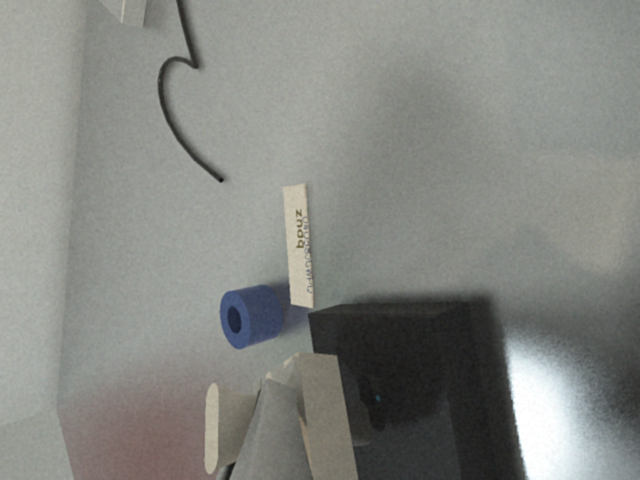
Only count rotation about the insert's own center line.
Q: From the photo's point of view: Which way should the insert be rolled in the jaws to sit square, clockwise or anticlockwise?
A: anticlockwise

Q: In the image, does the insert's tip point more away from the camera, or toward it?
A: away

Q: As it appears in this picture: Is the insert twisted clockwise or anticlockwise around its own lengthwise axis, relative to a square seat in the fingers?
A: clockwise
